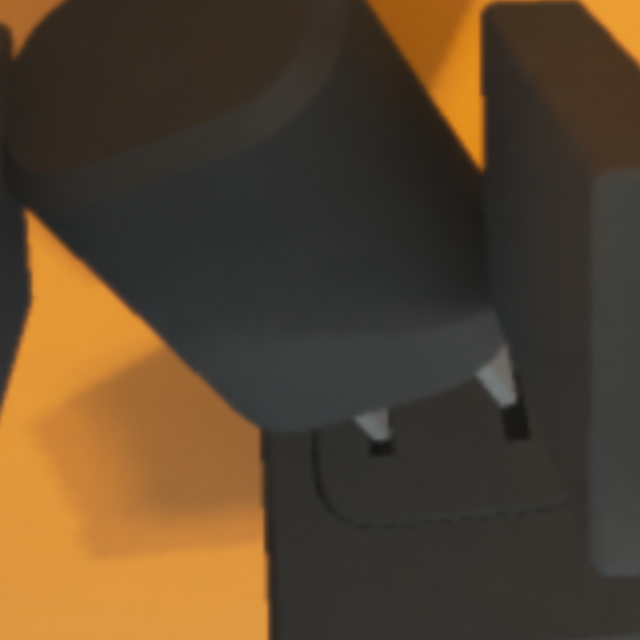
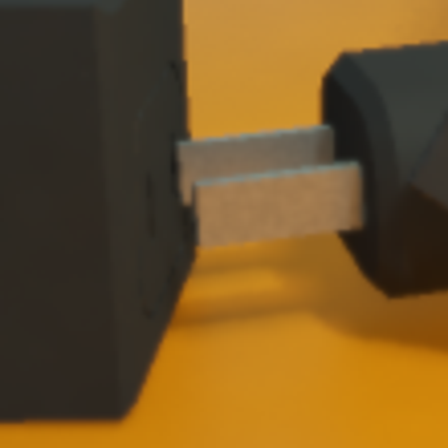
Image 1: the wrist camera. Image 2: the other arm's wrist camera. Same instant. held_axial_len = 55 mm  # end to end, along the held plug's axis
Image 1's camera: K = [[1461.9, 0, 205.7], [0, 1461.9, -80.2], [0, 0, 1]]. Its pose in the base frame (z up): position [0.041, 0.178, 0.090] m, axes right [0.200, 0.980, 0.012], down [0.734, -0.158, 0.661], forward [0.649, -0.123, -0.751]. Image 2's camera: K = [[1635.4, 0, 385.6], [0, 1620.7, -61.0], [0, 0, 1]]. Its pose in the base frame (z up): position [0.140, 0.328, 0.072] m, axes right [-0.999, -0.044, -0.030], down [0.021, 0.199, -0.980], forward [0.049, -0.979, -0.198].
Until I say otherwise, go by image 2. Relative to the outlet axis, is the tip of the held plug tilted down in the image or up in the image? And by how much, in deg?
down, 6°

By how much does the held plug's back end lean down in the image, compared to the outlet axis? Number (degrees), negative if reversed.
-6

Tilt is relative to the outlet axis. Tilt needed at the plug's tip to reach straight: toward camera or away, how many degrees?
Away, 16°

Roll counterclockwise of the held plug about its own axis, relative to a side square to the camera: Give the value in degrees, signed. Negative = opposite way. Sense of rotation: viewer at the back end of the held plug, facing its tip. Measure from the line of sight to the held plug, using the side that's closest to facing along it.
20
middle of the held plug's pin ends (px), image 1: x=442, y=393
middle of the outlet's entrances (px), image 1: x=445, y=413
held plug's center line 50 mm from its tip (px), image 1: x=186, y=87
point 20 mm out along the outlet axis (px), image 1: x=423, y=294
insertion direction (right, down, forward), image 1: [0.20, 0.73, 0.65]
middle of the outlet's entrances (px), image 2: x=162, y=185
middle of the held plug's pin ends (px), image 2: x=184, y=193
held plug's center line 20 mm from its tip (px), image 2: x=380, y=169
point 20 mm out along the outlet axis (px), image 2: x=364, y=182
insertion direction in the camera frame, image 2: [-1.00, 0.02, 0.05]
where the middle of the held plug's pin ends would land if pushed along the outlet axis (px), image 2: x=163, y=193
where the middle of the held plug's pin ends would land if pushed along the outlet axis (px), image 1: x=444, y=404

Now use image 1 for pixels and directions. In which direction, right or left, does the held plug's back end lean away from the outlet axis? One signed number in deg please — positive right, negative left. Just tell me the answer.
-17

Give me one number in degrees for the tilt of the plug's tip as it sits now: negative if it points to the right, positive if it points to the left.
-17°
